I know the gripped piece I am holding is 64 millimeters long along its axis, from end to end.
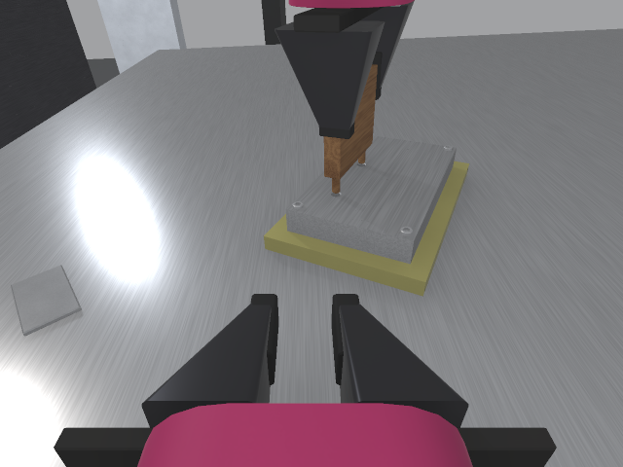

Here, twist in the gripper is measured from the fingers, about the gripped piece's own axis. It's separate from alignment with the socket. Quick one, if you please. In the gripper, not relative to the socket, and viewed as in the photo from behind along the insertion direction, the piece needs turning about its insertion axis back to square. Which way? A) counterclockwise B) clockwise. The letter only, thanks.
A

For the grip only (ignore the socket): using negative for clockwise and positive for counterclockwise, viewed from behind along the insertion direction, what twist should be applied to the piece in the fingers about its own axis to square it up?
6°

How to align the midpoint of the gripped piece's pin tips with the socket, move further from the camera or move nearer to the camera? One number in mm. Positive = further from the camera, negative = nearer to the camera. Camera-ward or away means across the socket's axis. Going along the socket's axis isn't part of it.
-0.1

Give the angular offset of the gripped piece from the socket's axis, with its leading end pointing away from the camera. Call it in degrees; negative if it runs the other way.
0

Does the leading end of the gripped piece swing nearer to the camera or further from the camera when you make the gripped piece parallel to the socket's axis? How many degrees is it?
0 degrees
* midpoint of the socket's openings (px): (349, 178)
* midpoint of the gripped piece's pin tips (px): (349, 176)
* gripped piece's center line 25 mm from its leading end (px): (350, 140)
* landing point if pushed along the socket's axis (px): (349, 178)
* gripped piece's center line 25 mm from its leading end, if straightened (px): (350, 140)
